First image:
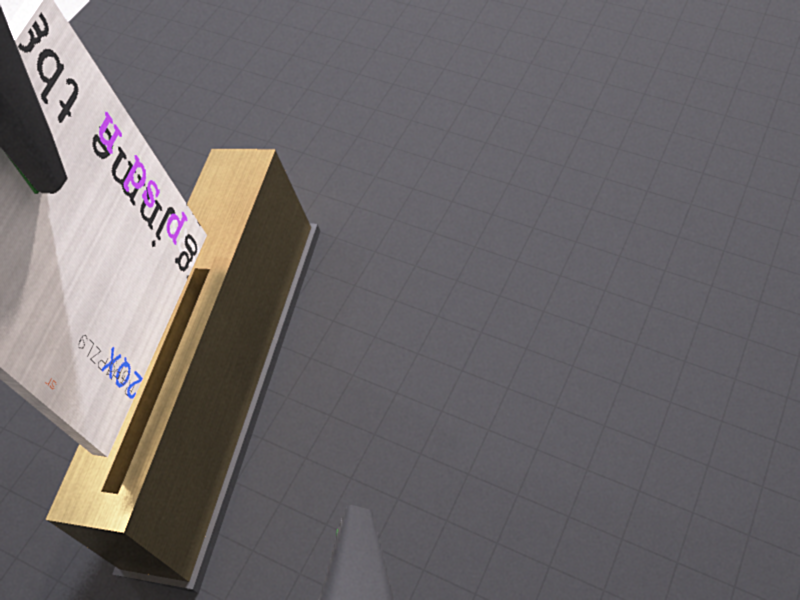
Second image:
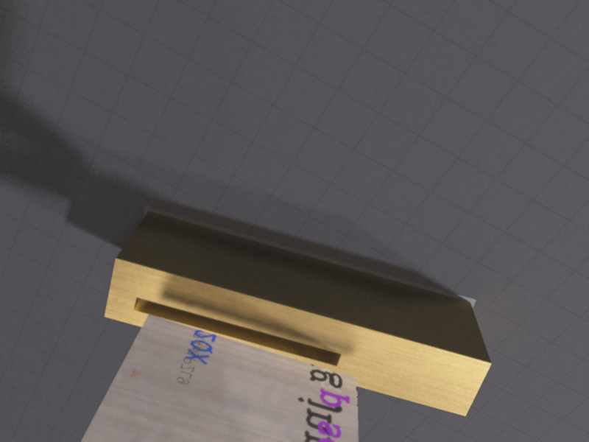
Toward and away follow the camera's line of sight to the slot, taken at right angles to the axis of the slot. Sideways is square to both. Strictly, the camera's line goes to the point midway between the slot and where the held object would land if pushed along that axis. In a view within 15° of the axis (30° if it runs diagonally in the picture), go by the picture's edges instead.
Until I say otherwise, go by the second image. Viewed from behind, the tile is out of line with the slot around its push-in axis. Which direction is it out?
Clockwise
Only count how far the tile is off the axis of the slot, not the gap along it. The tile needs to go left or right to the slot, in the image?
Left
